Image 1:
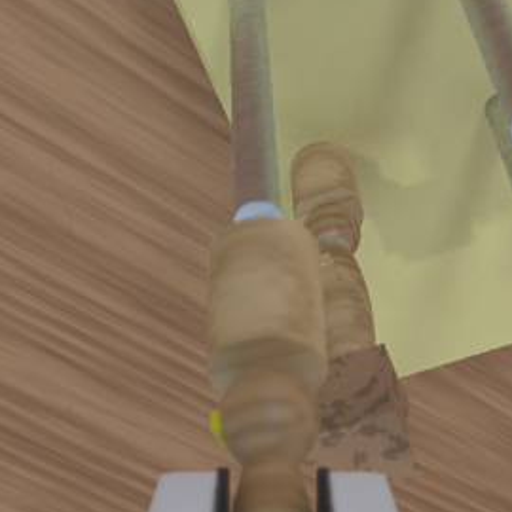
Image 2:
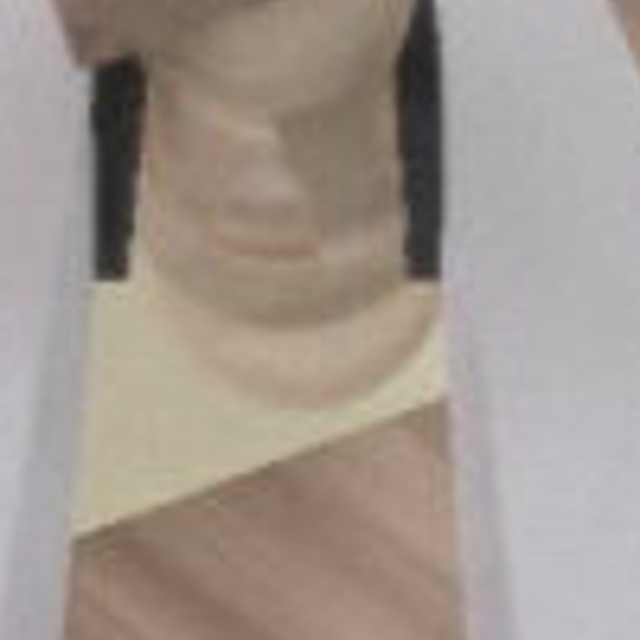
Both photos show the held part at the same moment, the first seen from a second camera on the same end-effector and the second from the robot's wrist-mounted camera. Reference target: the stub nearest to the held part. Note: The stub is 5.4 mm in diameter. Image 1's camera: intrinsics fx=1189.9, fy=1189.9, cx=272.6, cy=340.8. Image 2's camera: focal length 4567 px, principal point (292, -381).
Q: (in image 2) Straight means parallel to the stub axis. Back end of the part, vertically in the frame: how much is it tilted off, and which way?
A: 14°, up

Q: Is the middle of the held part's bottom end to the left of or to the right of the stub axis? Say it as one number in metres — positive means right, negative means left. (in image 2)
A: 0.000

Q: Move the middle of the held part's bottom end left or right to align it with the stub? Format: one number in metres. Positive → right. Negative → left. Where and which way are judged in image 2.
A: 0.000

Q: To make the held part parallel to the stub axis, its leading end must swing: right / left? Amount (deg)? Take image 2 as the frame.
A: 1 degree right

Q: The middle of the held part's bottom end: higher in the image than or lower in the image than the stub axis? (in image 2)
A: lower

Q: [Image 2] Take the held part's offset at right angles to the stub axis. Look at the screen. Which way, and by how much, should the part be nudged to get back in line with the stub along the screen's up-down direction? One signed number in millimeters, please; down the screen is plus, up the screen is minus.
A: -4 mm
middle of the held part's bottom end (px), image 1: (263, 252)
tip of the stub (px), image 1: (258, 222)
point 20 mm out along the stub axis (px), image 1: (264, 334)
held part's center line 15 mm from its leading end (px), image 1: (267, 372)
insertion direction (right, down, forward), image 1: [-0.04, -0.63, 0.78]
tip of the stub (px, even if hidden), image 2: (316, 154)
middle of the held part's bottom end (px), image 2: (298, 257)
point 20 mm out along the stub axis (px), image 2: (297, 159)
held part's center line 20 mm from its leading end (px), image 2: (282, 126)
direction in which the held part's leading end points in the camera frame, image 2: [0.03, 0.35, 0.94]
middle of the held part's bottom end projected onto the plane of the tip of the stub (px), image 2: (309, 248)
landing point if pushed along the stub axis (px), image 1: (260, 193)

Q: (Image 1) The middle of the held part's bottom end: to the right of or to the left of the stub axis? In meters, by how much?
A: 0.000 m
